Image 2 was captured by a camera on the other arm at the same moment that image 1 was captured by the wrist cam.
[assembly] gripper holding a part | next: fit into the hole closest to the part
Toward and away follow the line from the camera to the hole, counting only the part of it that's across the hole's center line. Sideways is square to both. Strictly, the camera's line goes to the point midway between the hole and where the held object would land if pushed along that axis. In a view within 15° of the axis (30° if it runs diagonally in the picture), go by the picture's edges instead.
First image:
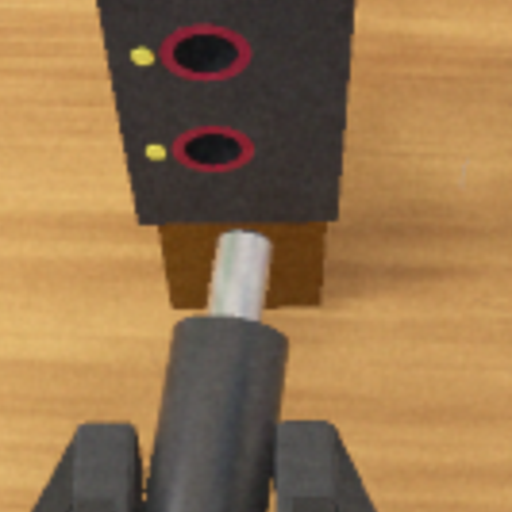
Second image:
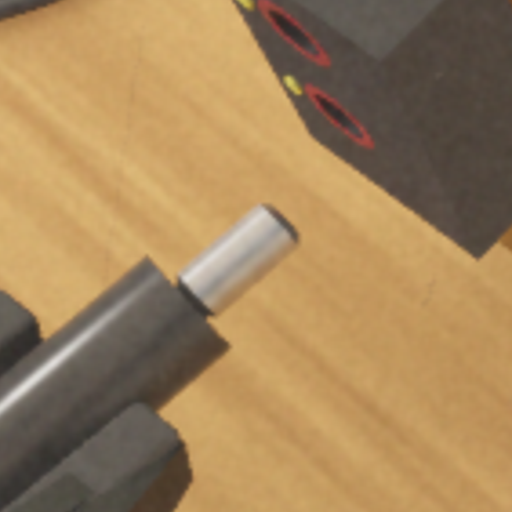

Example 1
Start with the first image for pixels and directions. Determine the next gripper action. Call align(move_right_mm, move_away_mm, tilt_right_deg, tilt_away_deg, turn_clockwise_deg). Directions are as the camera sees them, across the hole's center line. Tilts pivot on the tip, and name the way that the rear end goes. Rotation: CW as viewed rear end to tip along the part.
align(-3.4, -0.1, 8, -3, 0)
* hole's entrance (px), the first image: (213, 149)
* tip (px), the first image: (246, 237)
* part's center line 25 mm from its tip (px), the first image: (210, 477)
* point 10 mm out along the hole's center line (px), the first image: (211, 232)
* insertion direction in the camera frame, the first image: [-0.01, -0.88, 0.47]
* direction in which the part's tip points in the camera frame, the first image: [0.13, -0.90, 0.41]
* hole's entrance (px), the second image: (339, 116)
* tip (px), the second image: (286, 219)
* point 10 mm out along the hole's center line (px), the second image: (262, 194)
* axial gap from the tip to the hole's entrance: 10 mm
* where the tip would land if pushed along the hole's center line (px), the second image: (366, 136)
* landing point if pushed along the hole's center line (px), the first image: (245, 150)
